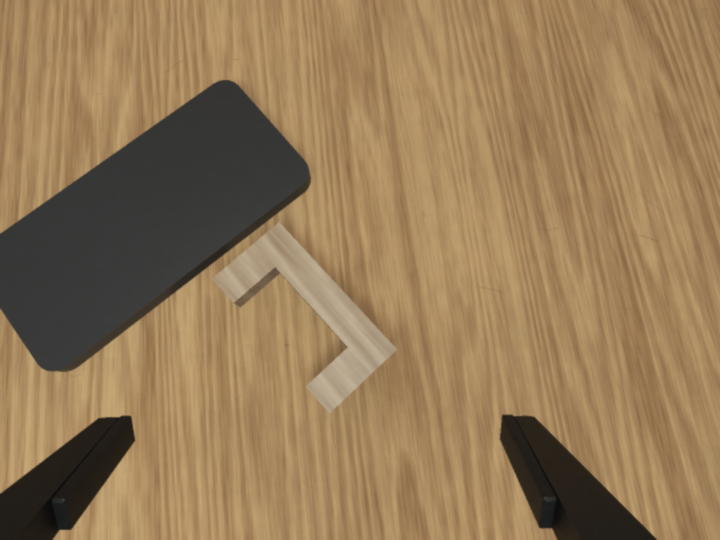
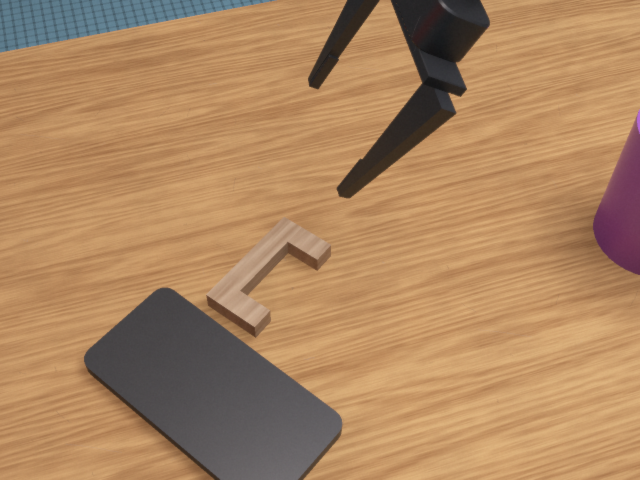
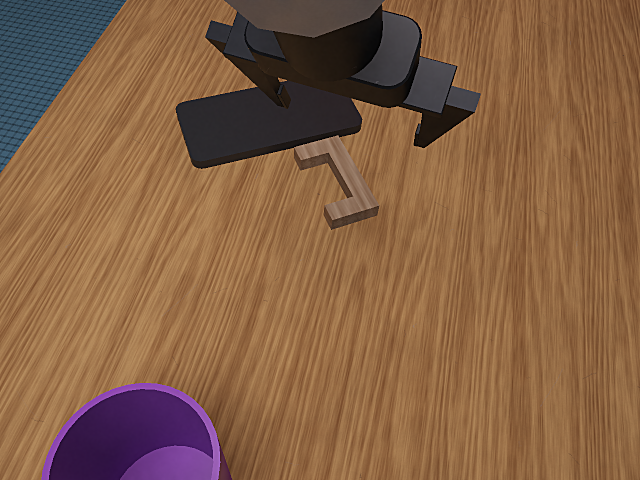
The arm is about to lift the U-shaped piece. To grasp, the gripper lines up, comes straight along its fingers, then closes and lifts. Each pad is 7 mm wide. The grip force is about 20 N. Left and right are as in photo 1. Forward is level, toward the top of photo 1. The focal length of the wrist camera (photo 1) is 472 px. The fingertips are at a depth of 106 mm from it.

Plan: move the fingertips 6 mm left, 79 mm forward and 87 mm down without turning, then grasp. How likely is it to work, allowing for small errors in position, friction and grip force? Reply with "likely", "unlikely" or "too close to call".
unlikely

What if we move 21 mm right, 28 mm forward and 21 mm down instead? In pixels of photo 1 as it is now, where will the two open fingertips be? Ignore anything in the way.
(255, 316) and (547, 315)

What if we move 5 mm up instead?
(122, 429) and (507, 428)

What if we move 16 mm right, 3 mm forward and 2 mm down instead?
(208, 411) and (564, 410)
